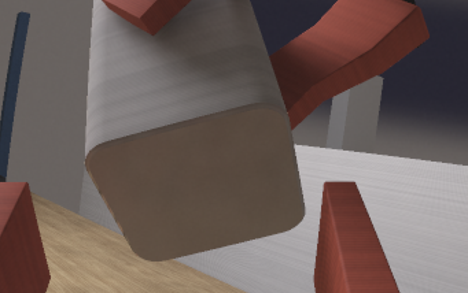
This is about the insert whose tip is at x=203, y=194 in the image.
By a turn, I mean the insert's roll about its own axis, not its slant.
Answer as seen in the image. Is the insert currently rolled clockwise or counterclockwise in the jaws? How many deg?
clockwise, 15.9°
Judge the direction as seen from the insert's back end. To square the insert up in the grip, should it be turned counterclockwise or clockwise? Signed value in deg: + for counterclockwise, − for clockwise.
-15.9
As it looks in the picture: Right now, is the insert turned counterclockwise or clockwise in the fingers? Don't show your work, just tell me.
clockwise
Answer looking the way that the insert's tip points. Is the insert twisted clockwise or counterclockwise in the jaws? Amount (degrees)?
counterclockwise, 15.9°
